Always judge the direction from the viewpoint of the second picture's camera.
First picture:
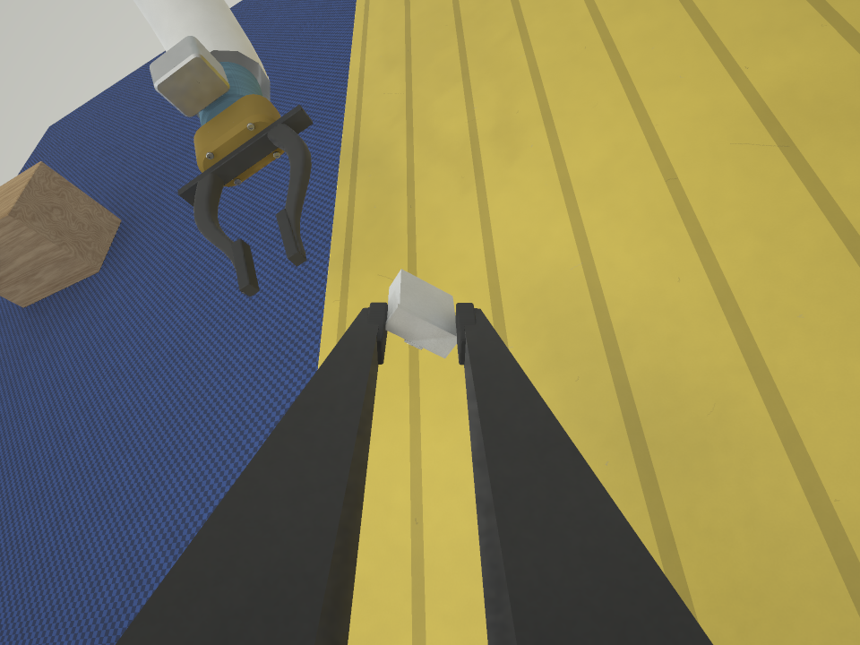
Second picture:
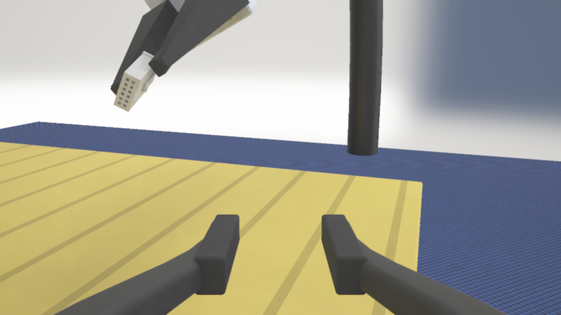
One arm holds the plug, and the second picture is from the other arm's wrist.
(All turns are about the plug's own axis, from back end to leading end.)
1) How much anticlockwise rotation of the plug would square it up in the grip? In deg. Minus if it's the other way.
-31
